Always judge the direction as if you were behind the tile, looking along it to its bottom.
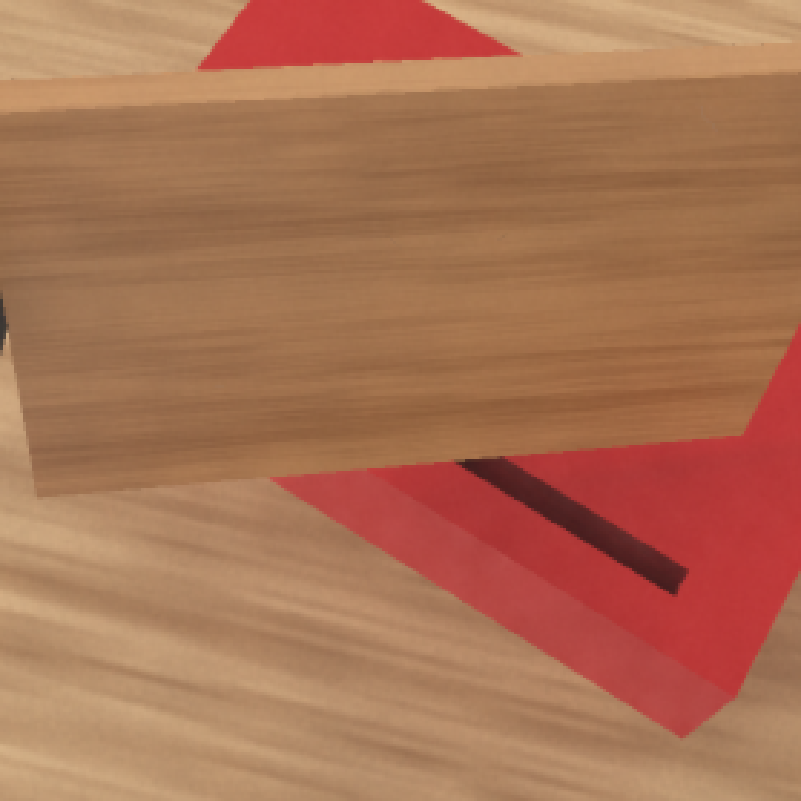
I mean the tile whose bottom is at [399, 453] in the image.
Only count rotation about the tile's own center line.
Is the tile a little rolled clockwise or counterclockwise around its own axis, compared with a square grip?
counterclockwise

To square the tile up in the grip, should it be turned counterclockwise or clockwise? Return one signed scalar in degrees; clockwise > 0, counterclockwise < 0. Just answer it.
8
